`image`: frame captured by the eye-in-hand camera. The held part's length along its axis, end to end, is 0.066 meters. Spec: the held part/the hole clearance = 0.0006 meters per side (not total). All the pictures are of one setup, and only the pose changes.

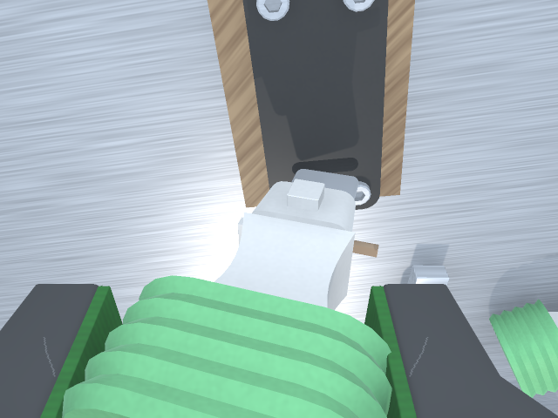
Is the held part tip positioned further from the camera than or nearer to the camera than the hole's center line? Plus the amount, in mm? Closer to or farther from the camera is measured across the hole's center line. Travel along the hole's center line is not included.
0.1 mm further
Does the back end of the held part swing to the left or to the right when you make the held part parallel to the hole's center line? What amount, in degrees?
16° right
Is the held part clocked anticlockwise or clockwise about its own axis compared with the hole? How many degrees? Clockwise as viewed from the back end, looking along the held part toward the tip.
6° clockwise
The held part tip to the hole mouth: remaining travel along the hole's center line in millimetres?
4.3 mm

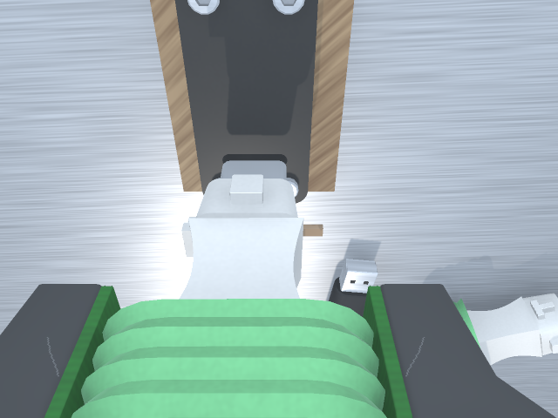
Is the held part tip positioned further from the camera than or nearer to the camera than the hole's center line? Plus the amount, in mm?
2.3 mm nearer
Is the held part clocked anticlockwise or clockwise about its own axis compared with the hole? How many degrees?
0°
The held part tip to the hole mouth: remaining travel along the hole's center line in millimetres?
5.4 mm

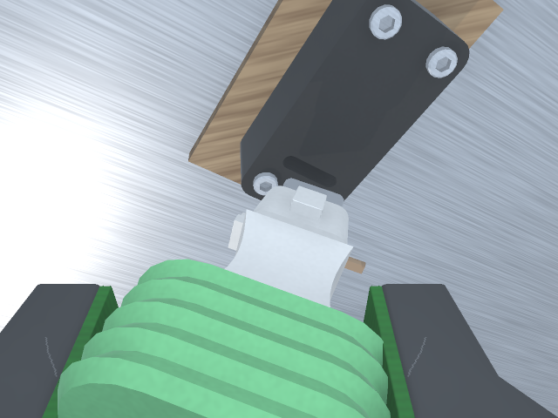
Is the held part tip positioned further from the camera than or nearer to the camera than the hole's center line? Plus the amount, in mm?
0.1 mm nearer
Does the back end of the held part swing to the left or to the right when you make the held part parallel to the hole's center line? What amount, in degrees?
15° right
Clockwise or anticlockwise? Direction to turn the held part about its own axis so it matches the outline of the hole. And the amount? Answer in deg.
19° clockwise
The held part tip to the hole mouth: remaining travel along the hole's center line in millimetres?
7.4 mm

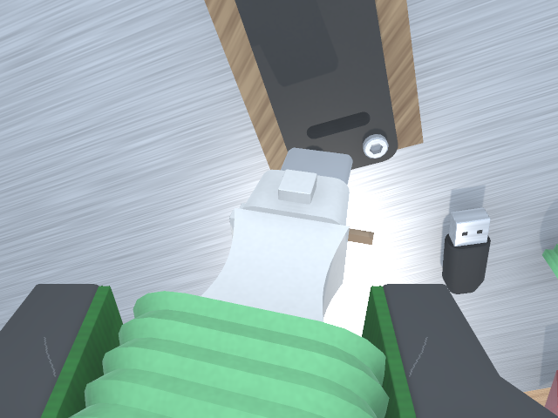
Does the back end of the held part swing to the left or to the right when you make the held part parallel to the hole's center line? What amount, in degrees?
16° right
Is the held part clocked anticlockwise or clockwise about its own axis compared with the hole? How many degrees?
16° clockwise
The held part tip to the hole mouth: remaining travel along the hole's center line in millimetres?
12.4 mm

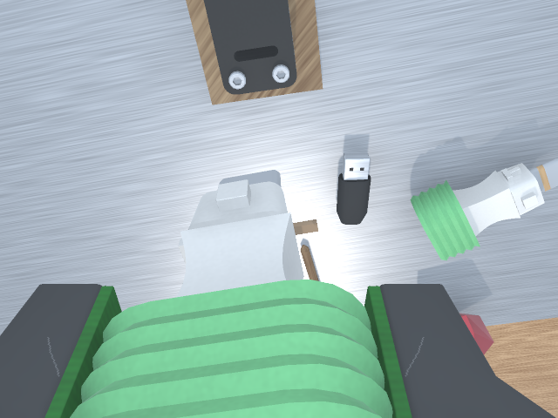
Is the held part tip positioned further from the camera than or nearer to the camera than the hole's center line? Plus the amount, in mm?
7.7 mm further
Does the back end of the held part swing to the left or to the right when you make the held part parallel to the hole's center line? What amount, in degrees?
1° left
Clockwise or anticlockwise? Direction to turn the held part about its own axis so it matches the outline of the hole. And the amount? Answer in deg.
2° clockwise
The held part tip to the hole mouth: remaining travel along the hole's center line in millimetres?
67.4 mm

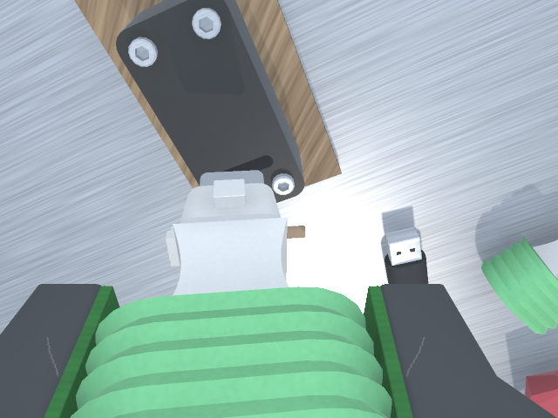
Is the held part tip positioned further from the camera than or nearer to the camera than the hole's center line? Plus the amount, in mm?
6.5 mm nearer
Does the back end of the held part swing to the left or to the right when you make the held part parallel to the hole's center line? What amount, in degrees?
3° left
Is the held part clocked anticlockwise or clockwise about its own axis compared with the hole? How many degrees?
22° clockwise
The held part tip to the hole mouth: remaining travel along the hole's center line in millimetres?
14.3 mm

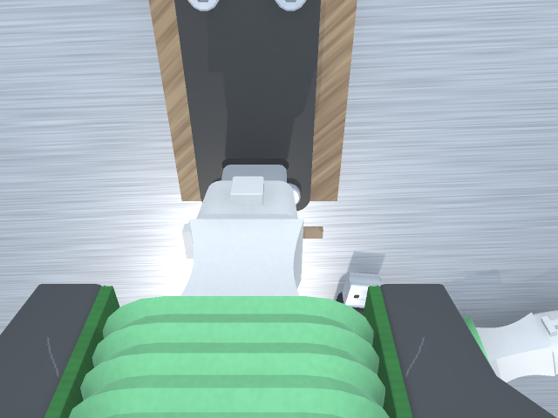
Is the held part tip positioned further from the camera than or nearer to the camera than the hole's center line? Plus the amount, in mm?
0.0 mm
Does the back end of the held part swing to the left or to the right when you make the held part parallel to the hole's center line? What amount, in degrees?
0°
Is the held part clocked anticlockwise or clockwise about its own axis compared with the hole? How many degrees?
0°
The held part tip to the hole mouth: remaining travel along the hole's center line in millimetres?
1.6 mm

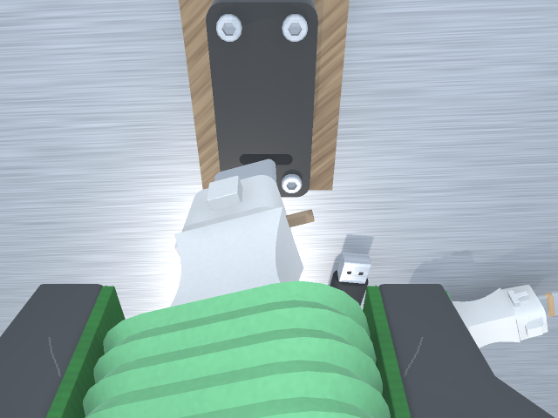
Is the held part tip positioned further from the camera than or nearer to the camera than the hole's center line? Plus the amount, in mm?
11.5 mm nearer
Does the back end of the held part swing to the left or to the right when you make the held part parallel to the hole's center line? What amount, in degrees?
2° left
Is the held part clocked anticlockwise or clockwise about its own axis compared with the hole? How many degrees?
16° anticlockwise
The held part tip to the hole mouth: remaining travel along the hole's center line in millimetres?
24.8 mm
